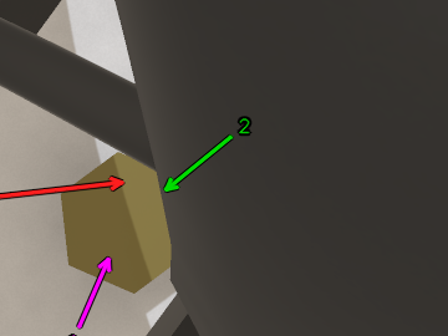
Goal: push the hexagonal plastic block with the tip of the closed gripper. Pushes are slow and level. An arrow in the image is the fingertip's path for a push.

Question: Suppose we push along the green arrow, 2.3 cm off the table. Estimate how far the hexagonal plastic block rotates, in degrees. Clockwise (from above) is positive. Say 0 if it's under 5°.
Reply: 0

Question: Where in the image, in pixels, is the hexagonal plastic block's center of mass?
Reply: [125, 223]

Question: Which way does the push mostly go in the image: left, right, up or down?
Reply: left

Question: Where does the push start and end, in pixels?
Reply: From [230, 137] to [166, 189]
